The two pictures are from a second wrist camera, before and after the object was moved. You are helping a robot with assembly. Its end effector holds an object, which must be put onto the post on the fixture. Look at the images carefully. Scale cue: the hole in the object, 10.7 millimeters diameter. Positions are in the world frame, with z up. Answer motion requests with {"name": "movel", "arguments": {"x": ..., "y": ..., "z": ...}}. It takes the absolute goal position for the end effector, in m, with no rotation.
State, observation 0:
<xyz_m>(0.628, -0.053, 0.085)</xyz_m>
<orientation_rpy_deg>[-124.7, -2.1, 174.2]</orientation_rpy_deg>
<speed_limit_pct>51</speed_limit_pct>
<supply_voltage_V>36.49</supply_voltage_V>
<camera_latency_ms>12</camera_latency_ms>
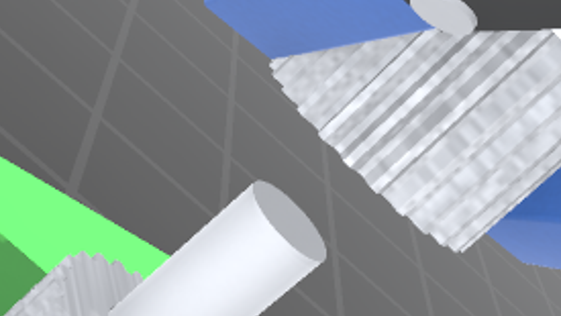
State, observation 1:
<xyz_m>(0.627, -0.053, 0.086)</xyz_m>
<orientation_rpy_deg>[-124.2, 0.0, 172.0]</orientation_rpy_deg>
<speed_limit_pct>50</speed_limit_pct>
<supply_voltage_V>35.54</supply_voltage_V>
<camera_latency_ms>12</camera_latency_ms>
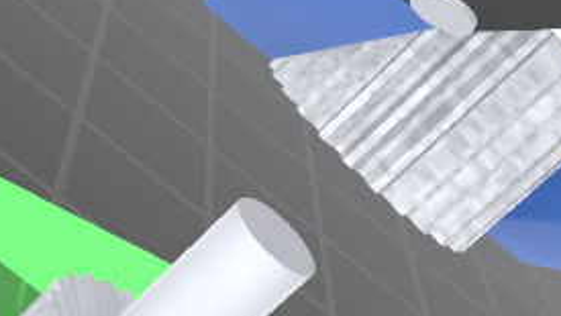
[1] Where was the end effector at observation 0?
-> (0.628, -0.053, 0.085)
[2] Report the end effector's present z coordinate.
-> 0.086
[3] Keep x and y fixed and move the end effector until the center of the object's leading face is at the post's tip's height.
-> {"name": "movel", "arguments": {"x": 0.627, "y": -0.053, "z": 0.074}}
